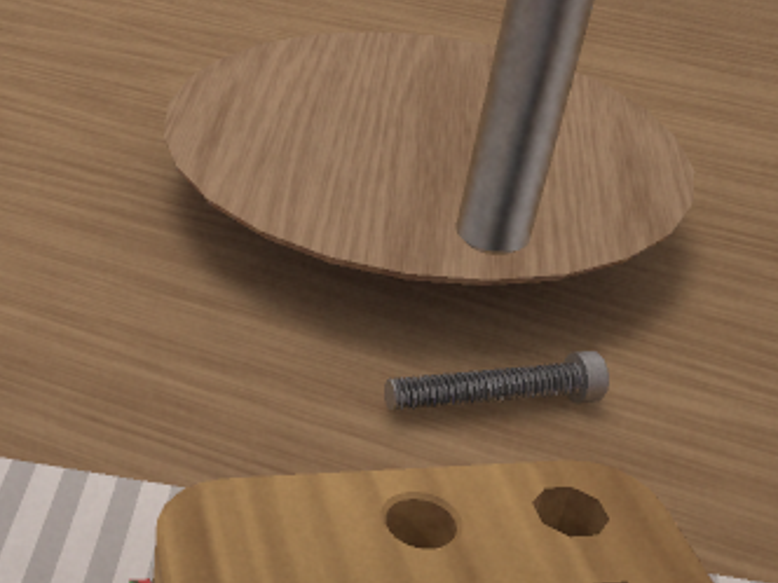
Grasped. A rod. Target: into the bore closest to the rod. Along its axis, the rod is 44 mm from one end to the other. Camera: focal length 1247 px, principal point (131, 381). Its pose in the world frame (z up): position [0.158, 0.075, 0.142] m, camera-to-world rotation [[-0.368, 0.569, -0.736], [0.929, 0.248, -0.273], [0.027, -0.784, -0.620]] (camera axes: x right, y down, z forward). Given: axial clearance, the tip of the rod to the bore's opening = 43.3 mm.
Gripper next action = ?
It's lined up and straight, so push it straight in.
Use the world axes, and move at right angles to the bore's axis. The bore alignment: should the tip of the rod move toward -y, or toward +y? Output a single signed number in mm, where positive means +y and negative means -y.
-0.2
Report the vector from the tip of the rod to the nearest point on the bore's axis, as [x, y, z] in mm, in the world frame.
[-0.4, -0.2, 0.0]
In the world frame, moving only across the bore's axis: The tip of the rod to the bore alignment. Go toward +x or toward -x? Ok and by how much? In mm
0.4 mm -x
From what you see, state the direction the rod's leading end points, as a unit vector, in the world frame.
[0.00, 0.00, -1.00]
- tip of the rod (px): (490, 240)
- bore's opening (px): (421, 519)
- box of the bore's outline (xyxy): [386, 495, 457, 545]
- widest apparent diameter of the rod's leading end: 55 px
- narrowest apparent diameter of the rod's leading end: 27 px
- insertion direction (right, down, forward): [-0.03, 0.78, 0.62]
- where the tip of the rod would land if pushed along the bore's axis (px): (422, 522)
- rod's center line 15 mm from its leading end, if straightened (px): (520, 115)
